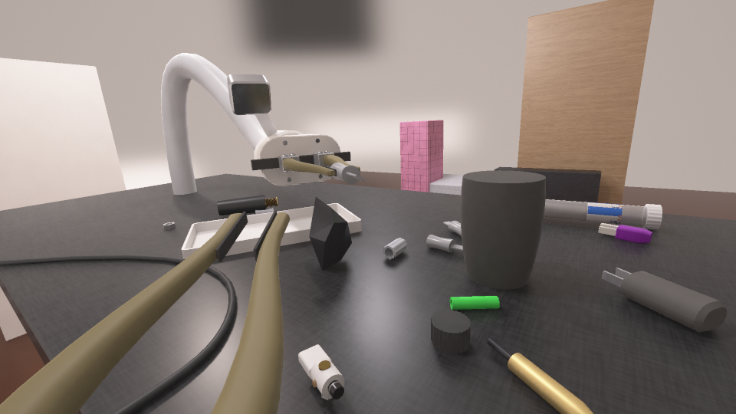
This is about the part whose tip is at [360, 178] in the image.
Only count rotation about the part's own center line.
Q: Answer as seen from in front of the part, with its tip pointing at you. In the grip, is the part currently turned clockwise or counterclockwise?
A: Clockwise
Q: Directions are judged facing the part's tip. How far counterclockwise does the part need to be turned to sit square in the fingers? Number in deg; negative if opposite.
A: 30
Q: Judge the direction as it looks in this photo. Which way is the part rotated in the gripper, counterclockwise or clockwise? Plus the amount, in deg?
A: Clockwise, 30°
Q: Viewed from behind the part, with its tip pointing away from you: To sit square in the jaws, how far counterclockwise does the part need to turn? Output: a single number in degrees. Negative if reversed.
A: -30
